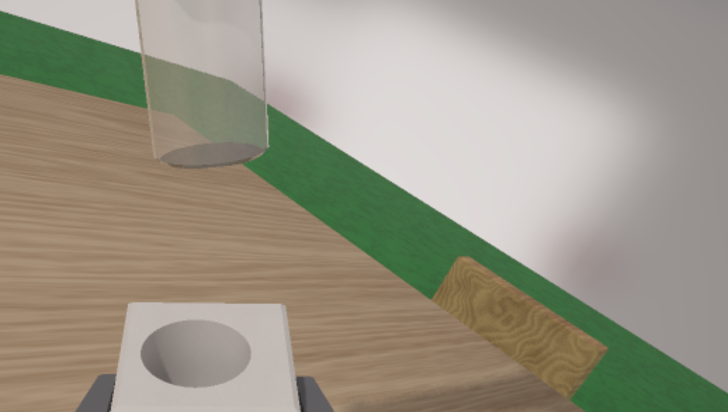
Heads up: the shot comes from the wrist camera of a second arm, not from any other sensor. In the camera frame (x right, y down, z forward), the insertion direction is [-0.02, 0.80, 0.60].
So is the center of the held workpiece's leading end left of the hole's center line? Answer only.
no
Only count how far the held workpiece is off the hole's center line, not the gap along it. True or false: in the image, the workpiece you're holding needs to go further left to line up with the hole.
True
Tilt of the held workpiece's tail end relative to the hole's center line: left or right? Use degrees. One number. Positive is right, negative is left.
-5
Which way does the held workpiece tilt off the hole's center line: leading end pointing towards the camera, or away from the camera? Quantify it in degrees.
towards, 9 deg
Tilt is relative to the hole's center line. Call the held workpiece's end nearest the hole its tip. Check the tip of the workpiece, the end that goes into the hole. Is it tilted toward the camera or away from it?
Toward the camera
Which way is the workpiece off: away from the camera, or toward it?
away
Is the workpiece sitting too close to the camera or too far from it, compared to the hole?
Too far
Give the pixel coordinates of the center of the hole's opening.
[196, 351]
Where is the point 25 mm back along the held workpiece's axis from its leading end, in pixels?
[199, 14]
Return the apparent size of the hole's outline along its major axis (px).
110 px
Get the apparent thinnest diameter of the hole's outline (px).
67 px
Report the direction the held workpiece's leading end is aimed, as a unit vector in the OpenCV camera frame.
[0.08, 0.88, 0.46]
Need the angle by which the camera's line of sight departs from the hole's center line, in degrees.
52 deg
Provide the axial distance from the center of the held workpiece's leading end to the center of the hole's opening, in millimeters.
37.6 mm
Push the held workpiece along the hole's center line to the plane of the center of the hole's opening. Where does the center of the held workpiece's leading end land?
[209, 314]
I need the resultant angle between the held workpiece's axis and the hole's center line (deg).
11 deg
